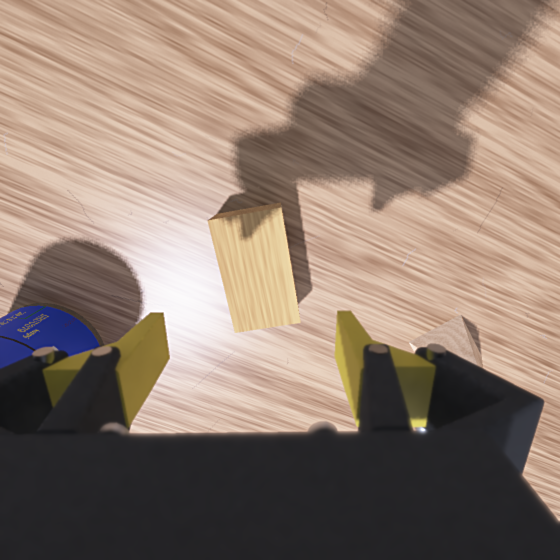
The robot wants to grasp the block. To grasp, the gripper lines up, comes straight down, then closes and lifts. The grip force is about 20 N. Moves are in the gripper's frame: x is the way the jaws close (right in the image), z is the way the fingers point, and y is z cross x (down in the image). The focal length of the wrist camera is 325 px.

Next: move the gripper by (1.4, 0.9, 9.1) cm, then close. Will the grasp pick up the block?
No.

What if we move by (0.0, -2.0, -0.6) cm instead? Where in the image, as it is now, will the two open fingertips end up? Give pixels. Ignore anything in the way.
(153, 291) and (341, 289)

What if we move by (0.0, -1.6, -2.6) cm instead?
(128, 329) and (355, 327)
